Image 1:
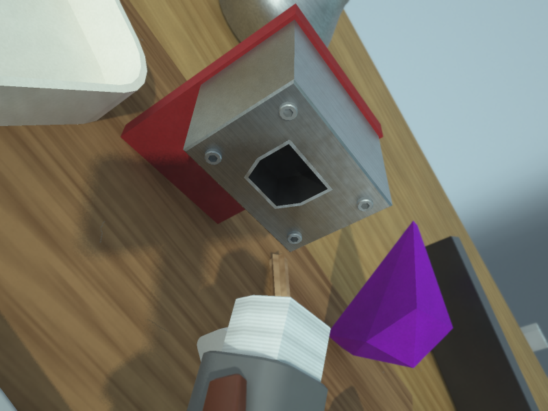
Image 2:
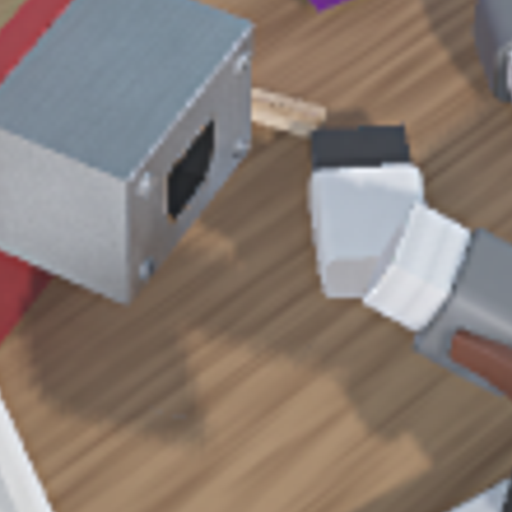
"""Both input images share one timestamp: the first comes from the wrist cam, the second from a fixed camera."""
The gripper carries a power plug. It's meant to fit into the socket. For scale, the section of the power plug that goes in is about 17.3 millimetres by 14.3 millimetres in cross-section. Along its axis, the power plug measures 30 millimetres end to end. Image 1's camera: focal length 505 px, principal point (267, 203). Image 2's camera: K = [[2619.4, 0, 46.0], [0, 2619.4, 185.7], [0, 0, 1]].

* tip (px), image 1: (280, 310)
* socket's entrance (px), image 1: (285, 179)
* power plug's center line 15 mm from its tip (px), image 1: (263, 386)
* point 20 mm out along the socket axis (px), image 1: (283, 235)
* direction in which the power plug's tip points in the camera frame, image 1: [0.23, -0.87, 0.44]
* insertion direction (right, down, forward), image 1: [0.04, -0.68, 0.73]
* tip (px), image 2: (386, 256)
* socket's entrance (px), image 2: (190, 173)
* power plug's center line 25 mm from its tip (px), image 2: (508, 322)
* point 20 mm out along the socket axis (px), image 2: (285, 212)
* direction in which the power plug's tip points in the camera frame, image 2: [-0.88, -0.48, 0.00]
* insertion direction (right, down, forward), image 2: [-0.85, -0.36, 0.38]
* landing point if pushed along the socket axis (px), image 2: (190, 174)
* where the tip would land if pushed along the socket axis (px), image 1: (284, 180)
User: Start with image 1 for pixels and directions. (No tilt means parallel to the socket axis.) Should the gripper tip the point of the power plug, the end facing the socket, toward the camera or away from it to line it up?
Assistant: Away from it
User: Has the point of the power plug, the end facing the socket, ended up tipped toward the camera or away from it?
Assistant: Toward the camera
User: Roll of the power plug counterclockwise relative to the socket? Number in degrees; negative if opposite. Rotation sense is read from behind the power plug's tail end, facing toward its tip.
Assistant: -8
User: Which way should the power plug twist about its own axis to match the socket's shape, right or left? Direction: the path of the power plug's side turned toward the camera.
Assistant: left
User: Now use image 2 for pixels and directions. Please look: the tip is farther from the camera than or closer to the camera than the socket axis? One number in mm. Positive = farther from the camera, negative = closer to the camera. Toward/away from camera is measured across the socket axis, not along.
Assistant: 0.2
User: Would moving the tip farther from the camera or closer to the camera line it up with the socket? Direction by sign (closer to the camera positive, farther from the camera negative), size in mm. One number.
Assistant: 0.2
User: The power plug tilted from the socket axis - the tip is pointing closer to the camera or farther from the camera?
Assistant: closer
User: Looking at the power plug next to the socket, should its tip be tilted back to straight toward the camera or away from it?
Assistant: Its tip should be tilted back away from the camera.
